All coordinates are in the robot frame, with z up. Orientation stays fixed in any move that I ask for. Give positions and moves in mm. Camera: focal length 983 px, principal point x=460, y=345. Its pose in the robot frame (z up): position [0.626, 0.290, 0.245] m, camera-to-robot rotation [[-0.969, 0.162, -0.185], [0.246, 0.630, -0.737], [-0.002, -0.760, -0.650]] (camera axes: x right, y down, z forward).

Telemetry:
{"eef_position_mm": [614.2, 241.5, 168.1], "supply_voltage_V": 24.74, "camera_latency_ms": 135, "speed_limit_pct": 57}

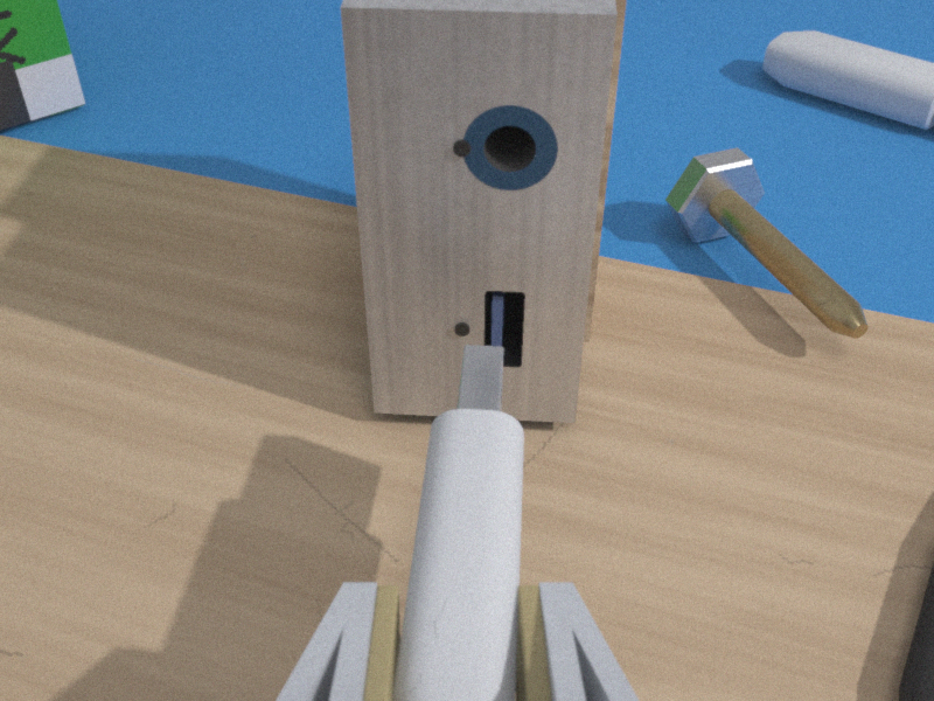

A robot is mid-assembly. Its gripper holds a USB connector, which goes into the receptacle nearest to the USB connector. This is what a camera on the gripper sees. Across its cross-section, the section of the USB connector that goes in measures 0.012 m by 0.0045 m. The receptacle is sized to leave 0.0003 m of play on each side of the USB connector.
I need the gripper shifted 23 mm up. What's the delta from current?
[0.0, 0.0, 23.0]
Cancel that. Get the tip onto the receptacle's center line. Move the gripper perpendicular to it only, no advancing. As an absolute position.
[612.4, 242.1, 166.0]
